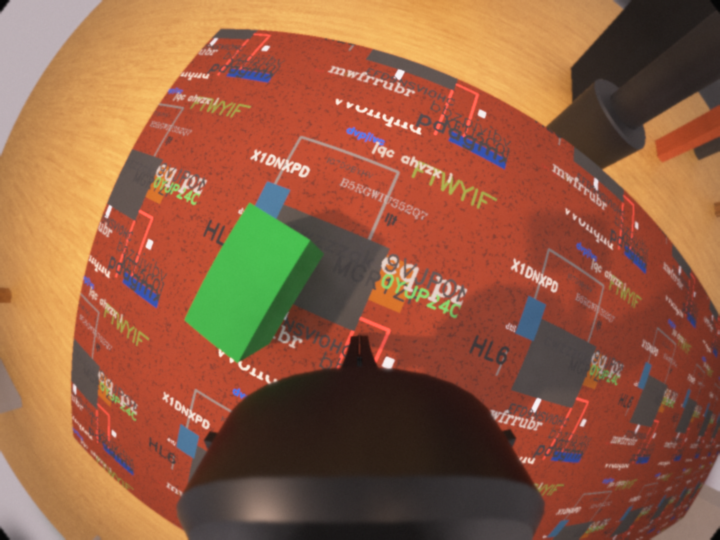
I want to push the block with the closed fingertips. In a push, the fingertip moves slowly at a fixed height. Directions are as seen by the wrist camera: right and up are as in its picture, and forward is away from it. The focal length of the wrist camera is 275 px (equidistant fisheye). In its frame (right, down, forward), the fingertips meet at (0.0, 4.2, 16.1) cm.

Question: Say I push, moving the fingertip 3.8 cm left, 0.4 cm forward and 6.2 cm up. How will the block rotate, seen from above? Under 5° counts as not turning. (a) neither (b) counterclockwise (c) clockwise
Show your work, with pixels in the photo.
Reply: The push goes from (359, 339) to (298, 237).
In the photo, it goes mostly up.
The center of mass is at (258, 283). Projected to the push's height, it's at (270, 284).
The push's line passes right of the center of mass.
Pushing up, right of the center of mass, turns it counterclockwise.
Answer: b

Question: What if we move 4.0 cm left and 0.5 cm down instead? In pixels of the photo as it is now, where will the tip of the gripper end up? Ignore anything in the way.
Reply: (294, 346)

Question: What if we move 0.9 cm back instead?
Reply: (359, 343)
